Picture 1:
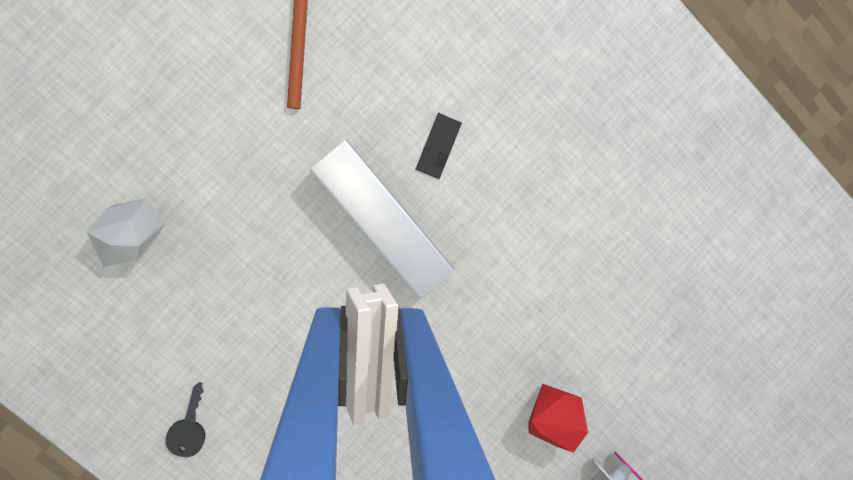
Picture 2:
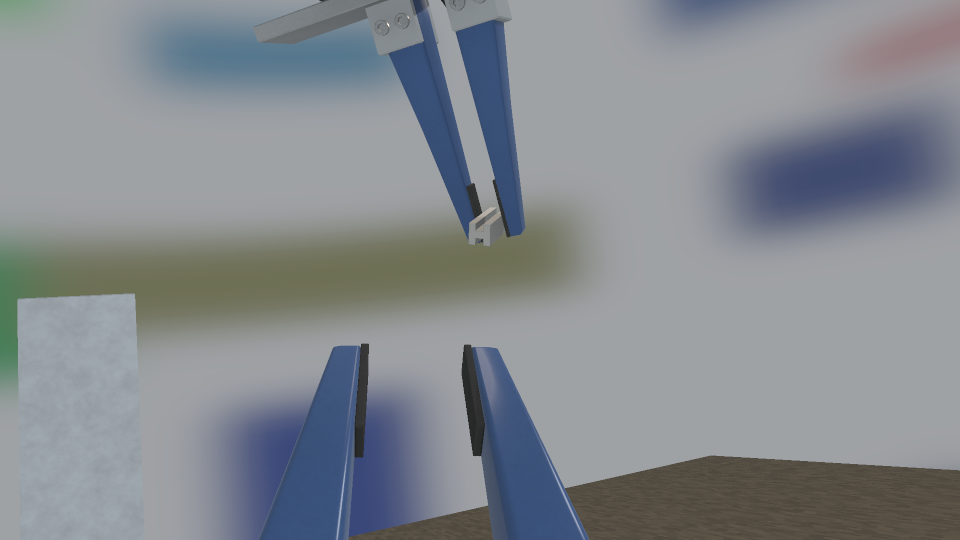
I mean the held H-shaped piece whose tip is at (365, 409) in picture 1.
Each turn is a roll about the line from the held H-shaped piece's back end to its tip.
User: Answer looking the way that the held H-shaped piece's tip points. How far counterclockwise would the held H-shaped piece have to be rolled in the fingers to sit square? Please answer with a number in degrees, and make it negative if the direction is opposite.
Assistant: -16.4
